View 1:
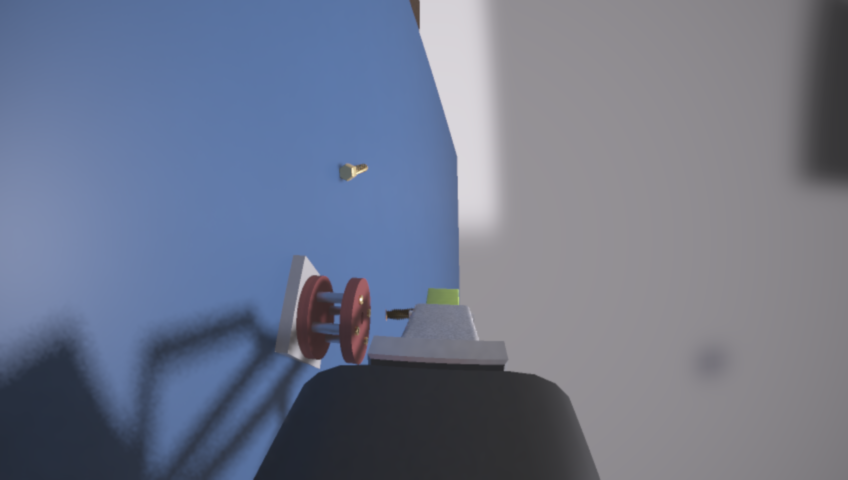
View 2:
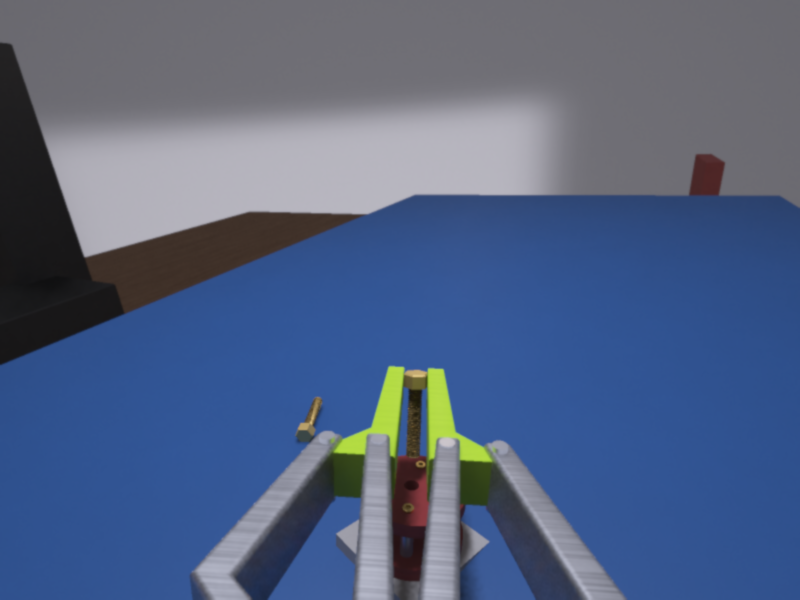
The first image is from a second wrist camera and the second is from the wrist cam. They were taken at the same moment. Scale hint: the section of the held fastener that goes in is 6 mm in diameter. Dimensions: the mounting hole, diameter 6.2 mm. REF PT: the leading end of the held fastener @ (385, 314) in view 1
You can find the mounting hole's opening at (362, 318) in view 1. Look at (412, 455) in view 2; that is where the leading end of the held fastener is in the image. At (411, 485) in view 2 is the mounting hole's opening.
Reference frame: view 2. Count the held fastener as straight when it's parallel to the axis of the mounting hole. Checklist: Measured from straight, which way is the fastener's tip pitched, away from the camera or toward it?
The tip is pitched 12° toward the camera.
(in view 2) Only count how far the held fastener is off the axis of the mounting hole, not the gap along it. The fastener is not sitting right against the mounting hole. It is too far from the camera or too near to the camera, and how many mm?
Too far from the camera, by 5.0 mm.
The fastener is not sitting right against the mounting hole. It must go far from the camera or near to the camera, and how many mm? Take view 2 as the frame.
Near to the camera, by 5.0 mm.
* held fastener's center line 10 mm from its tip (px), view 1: (405, 314)
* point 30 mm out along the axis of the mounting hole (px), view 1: (424, 322)
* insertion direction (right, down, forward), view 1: [-1.00, -0.04, 0.04]
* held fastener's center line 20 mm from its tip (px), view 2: (414, 407)
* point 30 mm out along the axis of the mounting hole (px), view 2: (414, 420)
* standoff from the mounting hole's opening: 10.6 mm
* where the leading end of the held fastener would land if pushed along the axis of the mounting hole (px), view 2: (411, 477)
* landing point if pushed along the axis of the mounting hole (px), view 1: (364, 313)
